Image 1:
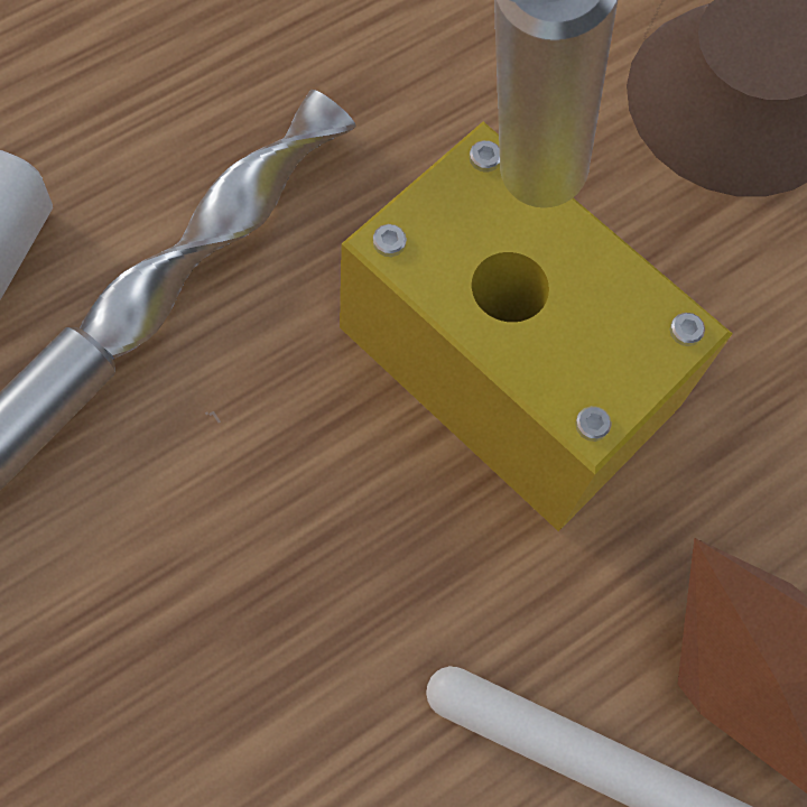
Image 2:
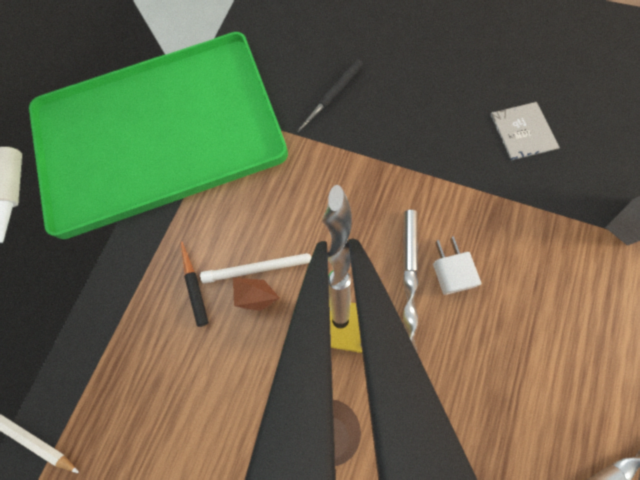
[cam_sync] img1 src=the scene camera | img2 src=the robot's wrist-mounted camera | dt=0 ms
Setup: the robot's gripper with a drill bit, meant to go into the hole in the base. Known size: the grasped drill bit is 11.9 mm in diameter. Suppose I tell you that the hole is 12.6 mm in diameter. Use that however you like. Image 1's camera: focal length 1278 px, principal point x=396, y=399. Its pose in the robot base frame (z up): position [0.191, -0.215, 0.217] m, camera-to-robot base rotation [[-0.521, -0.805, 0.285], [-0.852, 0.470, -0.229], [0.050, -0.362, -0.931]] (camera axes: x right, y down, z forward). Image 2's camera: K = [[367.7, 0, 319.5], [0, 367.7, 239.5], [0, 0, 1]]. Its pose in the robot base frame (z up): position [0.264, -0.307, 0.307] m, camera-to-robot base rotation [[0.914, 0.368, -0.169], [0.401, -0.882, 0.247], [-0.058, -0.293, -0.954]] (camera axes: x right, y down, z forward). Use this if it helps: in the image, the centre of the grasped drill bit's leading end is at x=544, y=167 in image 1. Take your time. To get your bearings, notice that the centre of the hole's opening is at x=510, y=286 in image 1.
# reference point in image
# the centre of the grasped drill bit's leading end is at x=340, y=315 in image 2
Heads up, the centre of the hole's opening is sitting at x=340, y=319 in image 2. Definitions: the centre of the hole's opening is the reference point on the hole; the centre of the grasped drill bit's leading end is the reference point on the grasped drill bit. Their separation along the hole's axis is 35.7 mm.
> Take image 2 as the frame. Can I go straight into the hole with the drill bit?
No. Swing the drill bit's back end 15° toward the bottom of the picture, pivoting on its bottom. Then slide it straight in.
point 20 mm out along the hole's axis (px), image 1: x=528, y=226
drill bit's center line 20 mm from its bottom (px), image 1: x=548, y=111
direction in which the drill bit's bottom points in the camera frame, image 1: [0.09, 0.16, 0.98]
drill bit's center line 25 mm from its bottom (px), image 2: x=340, y=299
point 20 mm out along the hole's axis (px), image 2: x=340, y=317
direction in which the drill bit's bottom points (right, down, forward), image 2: [0.06, 0.53, 0.85]
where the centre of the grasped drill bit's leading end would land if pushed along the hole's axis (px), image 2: x=340, y=319
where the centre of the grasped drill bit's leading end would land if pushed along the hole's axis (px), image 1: x=509, y=285

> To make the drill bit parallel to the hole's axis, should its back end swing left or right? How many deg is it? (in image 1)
right, 4°

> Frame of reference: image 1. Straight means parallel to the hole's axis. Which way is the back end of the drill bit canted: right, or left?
It's canted left.

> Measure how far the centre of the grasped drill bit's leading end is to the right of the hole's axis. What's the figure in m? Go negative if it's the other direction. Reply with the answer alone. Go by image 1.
-0.0002
